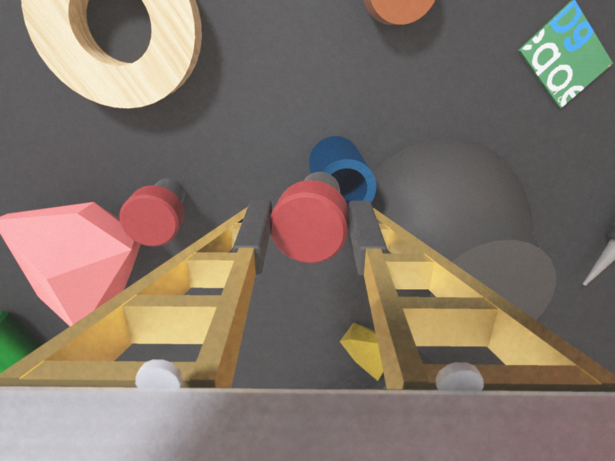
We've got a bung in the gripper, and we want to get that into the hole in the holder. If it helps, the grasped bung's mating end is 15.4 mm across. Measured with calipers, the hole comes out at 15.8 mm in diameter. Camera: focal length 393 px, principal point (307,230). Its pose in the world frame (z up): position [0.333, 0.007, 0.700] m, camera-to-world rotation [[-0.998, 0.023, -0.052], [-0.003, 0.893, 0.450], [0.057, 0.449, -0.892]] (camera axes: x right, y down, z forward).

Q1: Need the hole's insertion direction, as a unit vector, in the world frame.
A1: [0.00, 0.00, -1.00]

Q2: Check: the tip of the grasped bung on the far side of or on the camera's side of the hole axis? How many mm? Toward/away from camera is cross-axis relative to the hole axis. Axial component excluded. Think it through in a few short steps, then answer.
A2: Tip at (320,190), hole at (345,189)
Gap along the axis ≈ 7.4 mm
Pushed straight in, it lands at (318,182)
Its miss has a component of 14.5 px towards the camera
Scale that way ≈ 2.6 px/mm
Offset = 14.5 / 2.6 = 5.6 mm
=> 5.6 mm to the camera's side

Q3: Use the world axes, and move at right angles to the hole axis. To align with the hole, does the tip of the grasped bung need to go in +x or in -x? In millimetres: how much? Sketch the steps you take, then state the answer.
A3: Move right ≈ 8.4 mm, along [-0.95, -0.32, 0.00]
Move away from the camera ≈ 5.6 mm, along [-0.32, 0.95, 0.00]
x: 8.4 × -0.95 + 5.6 × -0.32 = -9.8 mm
=> 9.8 mm -x

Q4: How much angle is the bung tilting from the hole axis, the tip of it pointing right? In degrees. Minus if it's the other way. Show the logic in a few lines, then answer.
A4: Tip at (320,190)
30 mm back along its center line: (307,229)
If it were straight, that would be at (330,229)
The difference has a component of 21.0 px left
At about 3.67 px/mm, that's 21.0 / 3.67 = 5.7 mm
Its rear end leans asin(5.7 / 30) = 11° that way, so its tip points right
=> 11

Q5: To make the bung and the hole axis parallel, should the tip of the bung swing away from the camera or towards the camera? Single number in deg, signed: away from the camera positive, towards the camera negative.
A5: -4

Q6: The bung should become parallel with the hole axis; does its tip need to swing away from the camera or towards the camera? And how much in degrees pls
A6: 4 degrees towards

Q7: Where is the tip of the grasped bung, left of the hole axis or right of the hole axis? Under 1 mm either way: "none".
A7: Left

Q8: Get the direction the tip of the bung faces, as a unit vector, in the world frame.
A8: [-0.20, 0.00, -0.98]

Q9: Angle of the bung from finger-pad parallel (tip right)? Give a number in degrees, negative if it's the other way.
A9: 8
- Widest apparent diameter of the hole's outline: 44 px
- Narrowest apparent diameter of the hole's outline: 40 px
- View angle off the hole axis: 23 degrees
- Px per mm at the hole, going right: 2.8
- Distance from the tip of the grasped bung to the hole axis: 10.1 mm
